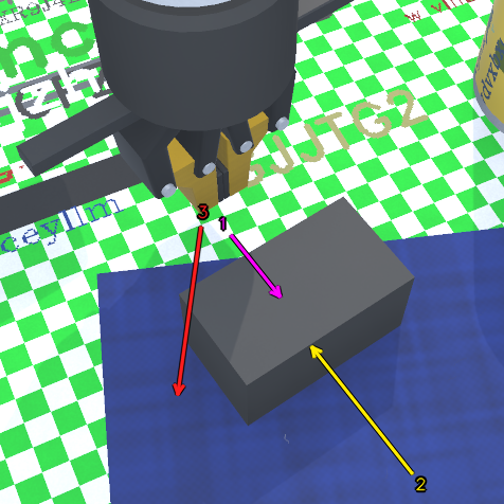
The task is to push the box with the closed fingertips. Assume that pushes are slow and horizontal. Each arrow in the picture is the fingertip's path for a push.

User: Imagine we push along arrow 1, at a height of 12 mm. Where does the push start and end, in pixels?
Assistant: From [231, 235] to [279, 296]

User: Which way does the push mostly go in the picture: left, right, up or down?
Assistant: down

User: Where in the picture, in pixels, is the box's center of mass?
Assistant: [295, 310]

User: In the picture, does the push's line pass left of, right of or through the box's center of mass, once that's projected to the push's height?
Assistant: Through it

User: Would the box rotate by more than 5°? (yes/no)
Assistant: no
